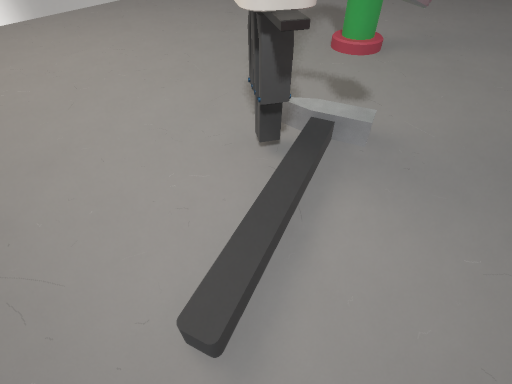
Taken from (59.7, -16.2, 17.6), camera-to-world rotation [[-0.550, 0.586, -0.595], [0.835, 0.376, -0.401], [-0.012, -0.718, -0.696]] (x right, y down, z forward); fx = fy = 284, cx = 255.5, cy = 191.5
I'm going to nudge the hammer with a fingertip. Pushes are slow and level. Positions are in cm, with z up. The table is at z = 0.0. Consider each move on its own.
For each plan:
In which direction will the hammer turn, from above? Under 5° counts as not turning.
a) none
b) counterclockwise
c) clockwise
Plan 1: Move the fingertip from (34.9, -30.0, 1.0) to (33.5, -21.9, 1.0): b
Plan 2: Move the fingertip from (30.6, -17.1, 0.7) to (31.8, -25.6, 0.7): b
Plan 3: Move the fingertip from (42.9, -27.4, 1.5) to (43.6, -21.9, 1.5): b
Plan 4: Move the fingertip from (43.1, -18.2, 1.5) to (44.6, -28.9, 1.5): c
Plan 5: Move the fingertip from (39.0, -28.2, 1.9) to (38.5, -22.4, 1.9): b
